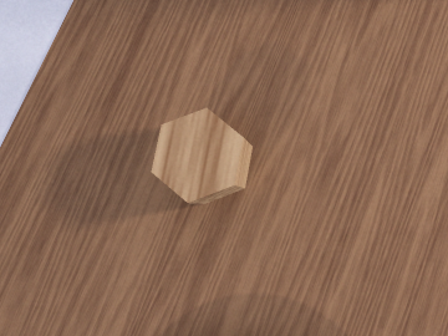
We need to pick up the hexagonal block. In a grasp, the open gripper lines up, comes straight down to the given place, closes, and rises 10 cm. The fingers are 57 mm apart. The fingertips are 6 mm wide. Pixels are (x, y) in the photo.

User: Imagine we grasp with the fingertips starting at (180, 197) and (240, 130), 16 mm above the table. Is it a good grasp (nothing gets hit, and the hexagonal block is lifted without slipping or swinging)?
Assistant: Yes
